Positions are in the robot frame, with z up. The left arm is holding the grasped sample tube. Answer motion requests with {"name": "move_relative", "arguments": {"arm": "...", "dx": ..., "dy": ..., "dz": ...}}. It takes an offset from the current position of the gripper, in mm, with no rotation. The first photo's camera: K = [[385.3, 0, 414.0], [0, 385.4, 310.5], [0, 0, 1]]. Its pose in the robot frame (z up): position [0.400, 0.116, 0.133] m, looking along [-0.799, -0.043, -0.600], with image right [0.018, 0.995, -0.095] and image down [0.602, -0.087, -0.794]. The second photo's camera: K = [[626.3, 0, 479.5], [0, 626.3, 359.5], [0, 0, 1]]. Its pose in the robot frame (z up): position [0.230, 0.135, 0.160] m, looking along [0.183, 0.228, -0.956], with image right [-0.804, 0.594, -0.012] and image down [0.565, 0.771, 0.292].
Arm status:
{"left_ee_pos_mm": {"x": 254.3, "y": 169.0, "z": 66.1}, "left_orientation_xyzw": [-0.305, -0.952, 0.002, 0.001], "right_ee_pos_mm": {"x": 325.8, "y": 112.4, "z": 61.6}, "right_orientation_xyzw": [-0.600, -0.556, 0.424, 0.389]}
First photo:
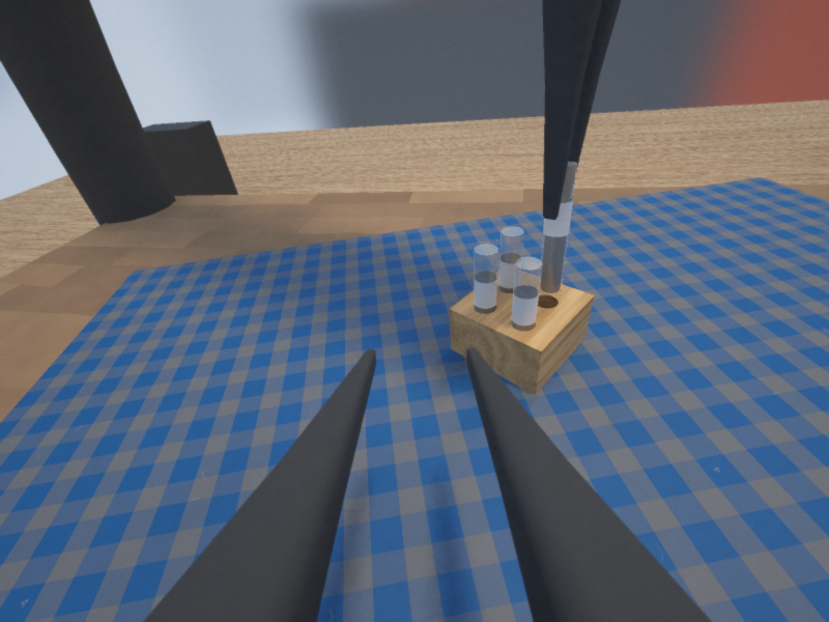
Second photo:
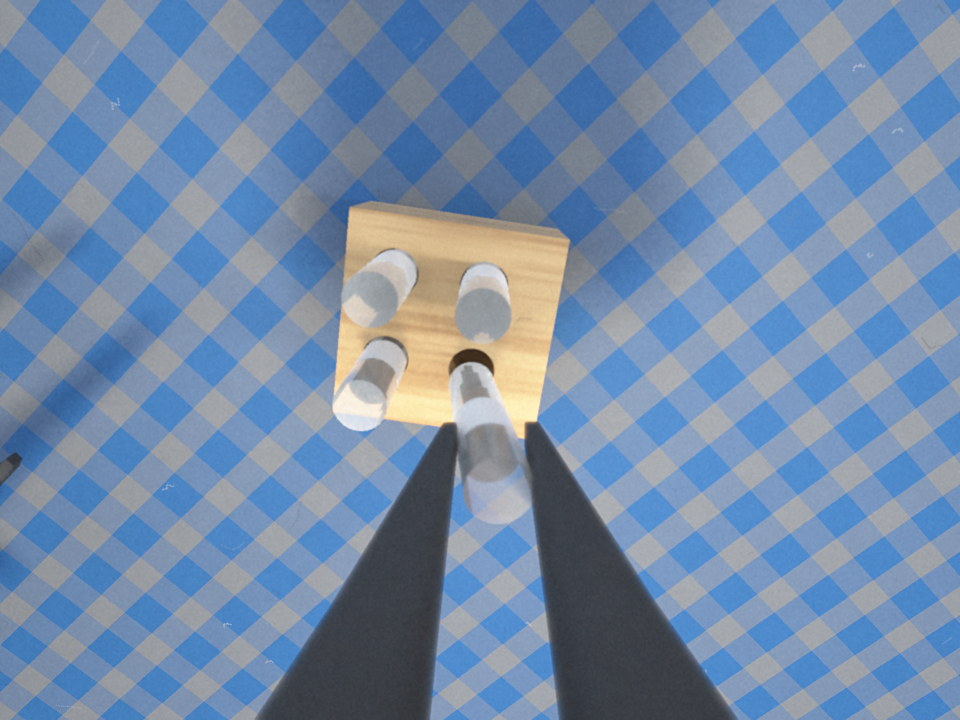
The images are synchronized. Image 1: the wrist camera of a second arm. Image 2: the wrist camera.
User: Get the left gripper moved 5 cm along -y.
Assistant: {"name": "move_relative", "arguments": {"arm": "left", "dx": 0.0, "dy": -50.0, "dz": 0.0}}
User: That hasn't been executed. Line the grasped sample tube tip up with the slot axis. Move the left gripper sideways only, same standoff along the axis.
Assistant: {"name": "move_relative", "arguments": {"arm": "left", "dx": -0.5, "dy": -0.8, "dz": 0.0}}
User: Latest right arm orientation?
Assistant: [-0.600, -0.556, 0.424, 0.389]
